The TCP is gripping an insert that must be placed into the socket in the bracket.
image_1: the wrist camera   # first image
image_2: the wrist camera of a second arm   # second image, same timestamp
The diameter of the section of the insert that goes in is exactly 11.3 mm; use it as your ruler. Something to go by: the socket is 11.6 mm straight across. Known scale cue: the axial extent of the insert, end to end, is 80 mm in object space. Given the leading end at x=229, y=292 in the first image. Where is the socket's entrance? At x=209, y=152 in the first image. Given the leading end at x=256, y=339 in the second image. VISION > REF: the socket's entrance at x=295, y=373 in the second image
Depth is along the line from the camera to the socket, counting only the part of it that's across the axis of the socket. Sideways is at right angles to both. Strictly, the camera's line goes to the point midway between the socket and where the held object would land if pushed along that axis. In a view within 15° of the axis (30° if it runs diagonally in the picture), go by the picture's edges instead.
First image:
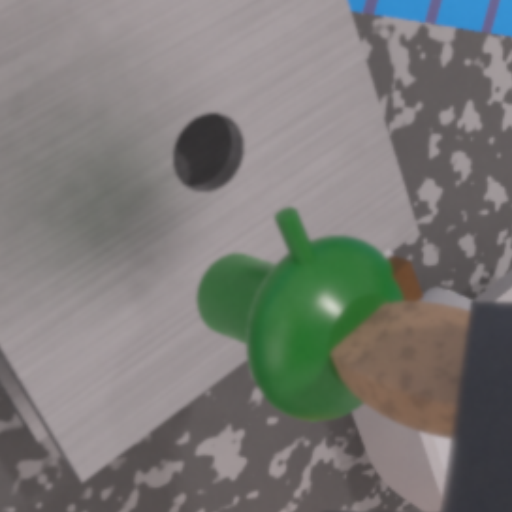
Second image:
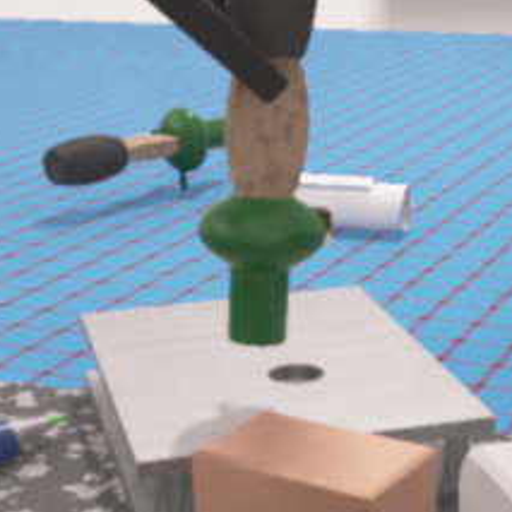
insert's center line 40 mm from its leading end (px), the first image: x=439, y=368
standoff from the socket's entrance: 12.6 mm

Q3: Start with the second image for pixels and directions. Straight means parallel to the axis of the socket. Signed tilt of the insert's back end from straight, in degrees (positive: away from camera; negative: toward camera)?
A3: +5°

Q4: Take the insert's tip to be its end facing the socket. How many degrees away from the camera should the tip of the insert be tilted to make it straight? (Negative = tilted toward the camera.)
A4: 5°
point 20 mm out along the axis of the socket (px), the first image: x=291, y=191
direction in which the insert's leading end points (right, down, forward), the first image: [-0.74, -0.19, 0.64]
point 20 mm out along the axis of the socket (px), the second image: x=292, y=278
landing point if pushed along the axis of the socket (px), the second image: x=259, y=401
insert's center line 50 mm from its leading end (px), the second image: x=269, y=66
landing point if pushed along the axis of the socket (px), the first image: x=181, y=263
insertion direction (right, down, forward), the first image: [-0.69, -0.30, 0.66]

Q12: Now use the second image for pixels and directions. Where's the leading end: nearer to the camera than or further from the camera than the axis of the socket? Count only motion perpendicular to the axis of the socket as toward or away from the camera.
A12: nearer

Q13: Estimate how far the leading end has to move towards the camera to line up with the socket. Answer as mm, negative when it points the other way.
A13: -14.9
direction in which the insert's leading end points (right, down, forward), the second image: [-0.06, 0.95, 0.32]
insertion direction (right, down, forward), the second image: [0.02, 0.91, 0.40]
